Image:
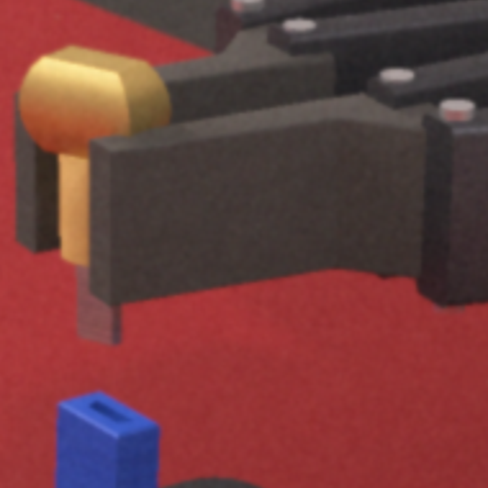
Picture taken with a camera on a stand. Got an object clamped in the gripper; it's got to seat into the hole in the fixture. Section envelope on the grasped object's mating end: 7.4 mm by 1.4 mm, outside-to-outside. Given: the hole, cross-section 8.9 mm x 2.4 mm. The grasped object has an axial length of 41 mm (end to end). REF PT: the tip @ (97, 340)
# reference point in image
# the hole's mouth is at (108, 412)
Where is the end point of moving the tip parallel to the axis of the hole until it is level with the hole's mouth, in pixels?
(95, 401)
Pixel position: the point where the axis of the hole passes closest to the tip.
(110, 350)
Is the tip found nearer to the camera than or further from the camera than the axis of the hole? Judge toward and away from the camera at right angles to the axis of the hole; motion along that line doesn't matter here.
Further
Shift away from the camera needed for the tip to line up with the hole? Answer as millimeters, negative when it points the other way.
-3.7
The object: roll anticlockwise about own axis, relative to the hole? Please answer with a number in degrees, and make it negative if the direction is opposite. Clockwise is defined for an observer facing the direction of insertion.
+17
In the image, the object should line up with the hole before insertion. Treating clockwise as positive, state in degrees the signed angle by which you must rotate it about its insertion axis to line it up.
+17°
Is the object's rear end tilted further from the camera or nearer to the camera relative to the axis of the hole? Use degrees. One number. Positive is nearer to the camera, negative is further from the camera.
0
